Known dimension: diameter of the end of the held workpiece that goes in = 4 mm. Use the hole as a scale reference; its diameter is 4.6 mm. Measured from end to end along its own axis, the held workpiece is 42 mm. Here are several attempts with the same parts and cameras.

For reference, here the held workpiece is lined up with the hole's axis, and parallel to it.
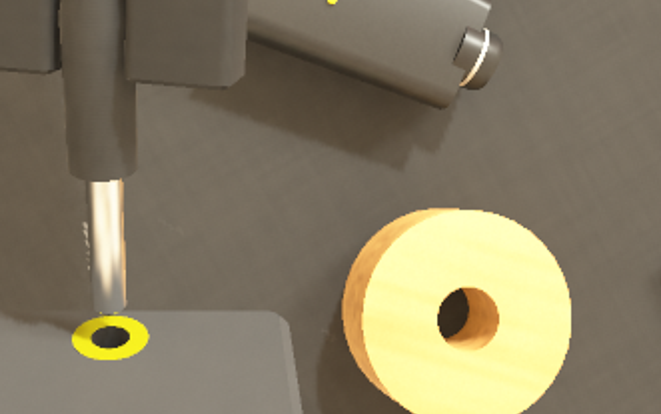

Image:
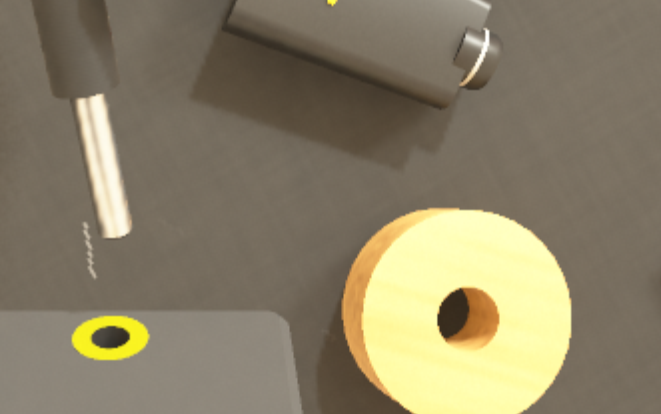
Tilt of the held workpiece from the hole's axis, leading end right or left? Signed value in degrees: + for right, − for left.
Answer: 8
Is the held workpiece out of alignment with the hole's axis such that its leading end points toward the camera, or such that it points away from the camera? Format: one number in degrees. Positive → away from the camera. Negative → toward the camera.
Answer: -3
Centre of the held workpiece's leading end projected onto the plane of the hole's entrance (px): (119, 320)
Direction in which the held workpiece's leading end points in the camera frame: [0.15, 0.91, 0.38]

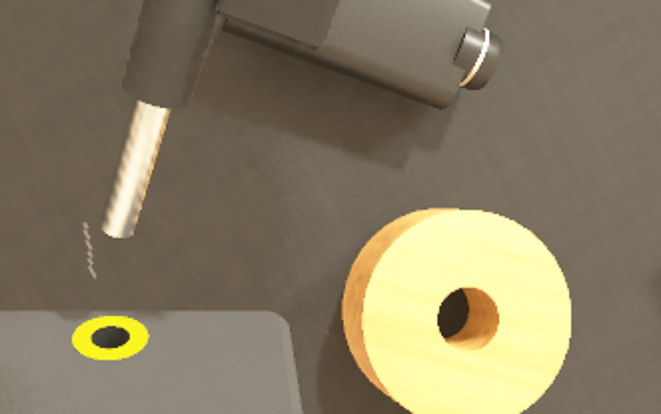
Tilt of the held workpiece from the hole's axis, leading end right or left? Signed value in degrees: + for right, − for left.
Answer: -15
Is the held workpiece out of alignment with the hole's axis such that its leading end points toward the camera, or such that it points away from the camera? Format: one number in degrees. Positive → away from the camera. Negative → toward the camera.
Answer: 5
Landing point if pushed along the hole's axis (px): (118, 330)
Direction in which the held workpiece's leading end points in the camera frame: [-0.27, 0.85, 0.46]

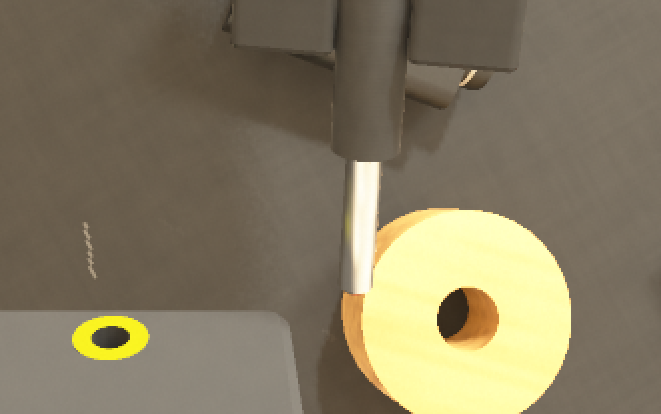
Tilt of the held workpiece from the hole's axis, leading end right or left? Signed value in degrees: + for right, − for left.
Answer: 0
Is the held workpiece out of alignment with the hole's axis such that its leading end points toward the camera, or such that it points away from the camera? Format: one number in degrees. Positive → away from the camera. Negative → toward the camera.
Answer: 0
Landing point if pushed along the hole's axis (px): (352, 324)
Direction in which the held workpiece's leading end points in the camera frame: [0.01, 0.91, 0.41]

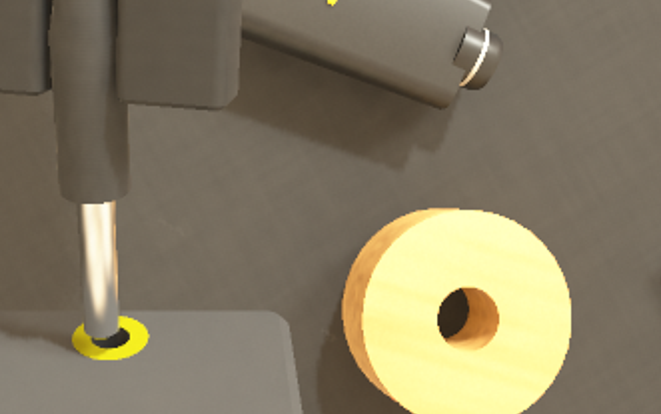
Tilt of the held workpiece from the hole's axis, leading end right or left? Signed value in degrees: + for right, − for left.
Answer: 0
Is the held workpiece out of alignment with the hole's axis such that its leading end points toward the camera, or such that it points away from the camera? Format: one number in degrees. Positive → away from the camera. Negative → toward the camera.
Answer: -1
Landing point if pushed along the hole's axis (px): (102, 351)
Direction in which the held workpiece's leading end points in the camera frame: [0.00, 0.91, 0.41]

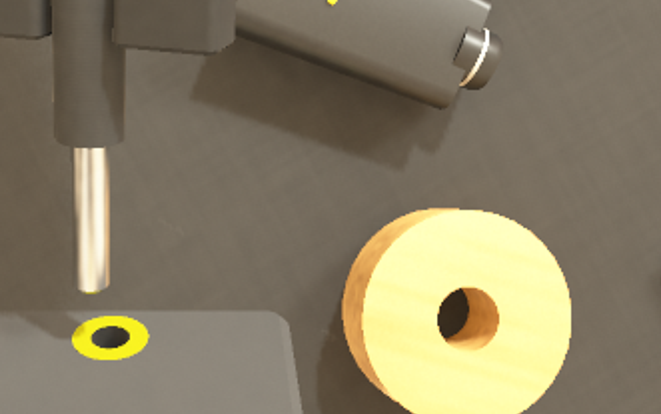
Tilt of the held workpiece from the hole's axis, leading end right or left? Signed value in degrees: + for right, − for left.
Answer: -2
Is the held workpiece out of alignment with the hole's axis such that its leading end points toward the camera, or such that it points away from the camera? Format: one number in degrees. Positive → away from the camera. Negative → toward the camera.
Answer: -5
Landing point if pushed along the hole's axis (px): (93, 341)
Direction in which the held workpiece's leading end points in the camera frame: [-0.03, 0.94, 0.34]
